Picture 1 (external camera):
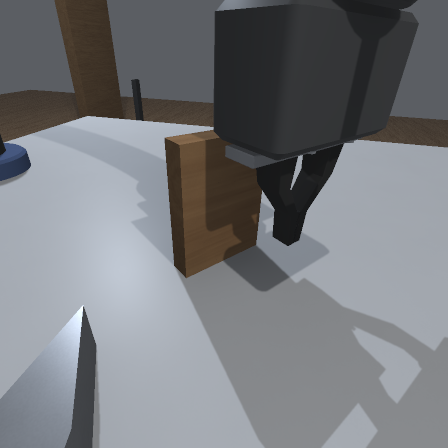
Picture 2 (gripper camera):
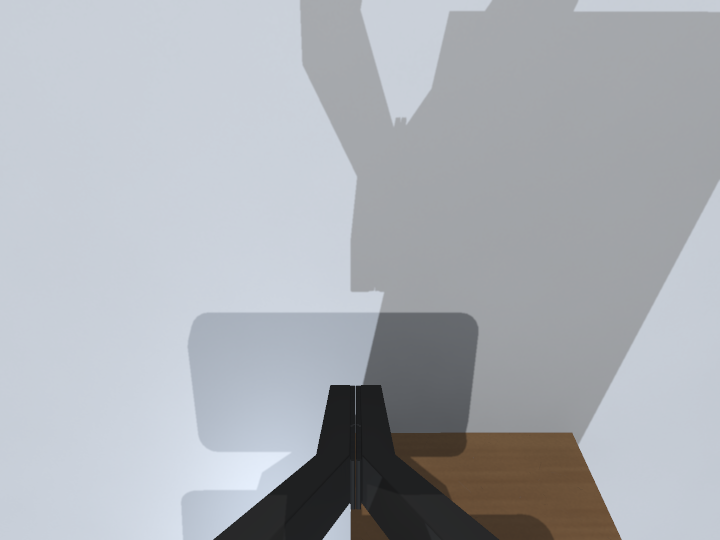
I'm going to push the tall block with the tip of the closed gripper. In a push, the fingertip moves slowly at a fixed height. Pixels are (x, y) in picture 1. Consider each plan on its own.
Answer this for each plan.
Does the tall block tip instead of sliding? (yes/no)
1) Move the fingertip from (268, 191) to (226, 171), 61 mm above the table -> yes
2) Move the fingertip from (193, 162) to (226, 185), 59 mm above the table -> yes
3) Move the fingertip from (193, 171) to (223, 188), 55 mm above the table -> yes
